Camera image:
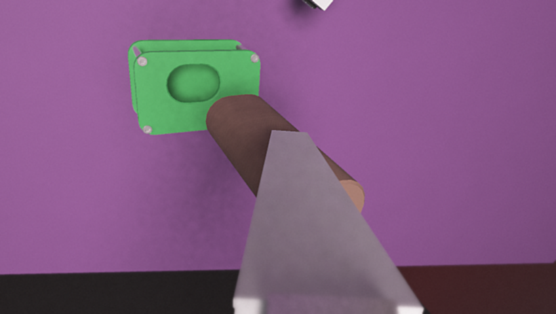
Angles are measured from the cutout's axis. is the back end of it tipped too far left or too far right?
right
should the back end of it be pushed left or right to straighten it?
left
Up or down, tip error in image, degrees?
Up 2°
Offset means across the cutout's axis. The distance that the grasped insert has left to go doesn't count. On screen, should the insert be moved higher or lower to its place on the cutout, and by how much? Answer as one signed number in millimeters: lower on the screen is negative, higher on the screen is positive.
-2.3 mm
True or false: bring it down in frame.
True
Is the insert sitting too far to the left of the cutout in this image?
No
